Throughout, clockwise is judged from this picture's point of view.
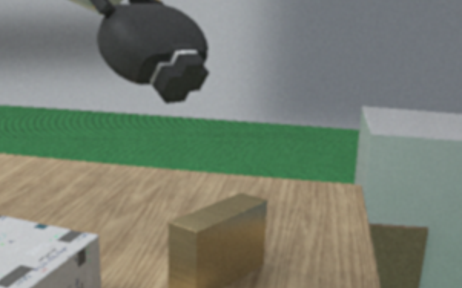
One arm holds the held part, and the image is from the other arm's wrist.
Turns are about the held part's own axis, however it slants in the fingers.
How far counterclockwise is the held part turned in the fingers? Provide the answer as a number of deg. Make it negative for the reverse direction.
23
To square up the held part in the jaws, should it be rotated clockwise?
yes
